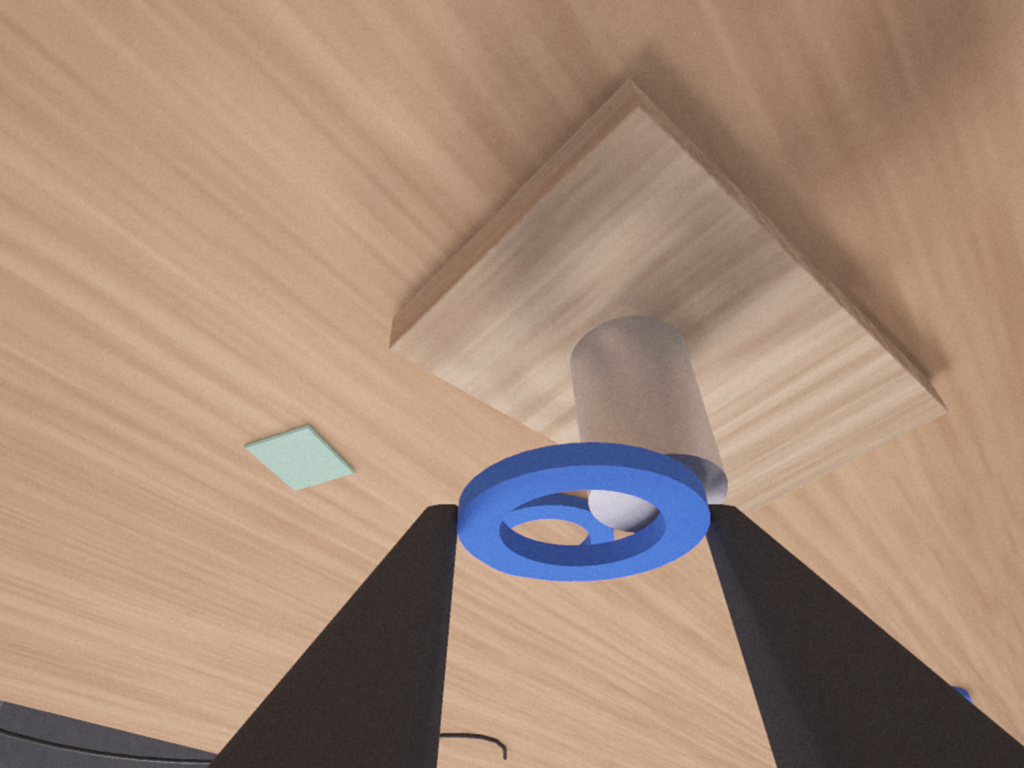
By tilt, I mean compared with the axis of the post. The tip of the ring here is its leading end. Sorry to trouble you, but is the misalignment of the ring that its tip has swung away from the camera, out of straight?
No
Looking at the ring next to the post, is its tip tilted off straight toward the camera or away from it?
Its tip is tilted off toward the camera.
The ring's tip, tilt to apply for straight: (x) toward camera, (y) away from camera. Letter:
y
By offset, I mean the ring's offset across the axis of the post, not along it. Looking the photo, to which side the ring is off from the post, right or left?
Left
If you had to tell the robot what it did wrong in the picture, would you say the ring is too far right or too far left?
I'd say it's too far left.
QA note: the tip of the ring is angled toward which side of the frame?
Right
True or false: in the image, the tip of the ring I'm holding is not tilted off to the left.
True
